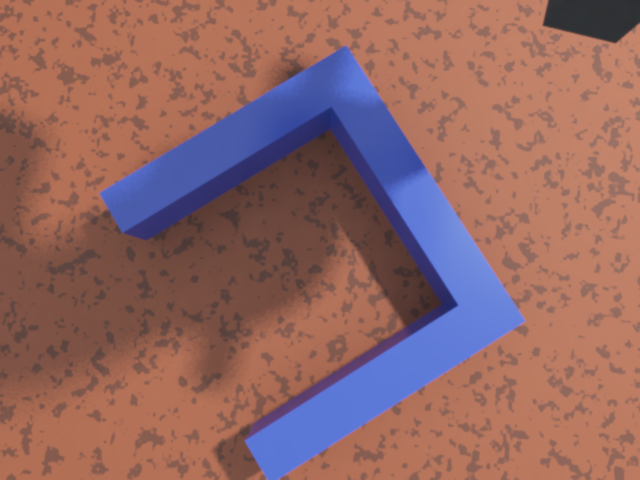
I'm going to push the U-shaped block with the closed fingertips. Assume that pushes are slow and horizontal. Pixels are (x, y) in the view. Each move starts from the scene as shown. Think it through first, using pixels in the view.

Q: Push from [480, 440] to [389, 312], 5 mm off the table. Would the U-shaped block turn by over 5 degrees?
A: Center of mass: [338, 241]
Looking along the push, its line passes 1 mm right of the center of mass.
That leaves almost no lever to turn it.
Answer: No.

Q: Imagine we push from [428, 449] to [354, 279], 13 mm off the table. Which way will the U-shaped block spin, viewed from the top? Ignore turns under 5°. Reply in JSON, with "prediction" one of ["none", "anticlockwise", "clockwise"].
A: Center of mass: [338, 241]
The line of the push goes through the center of mass.
That leaves almost no lever to turn it.
Answer: {"prediction": "none"}
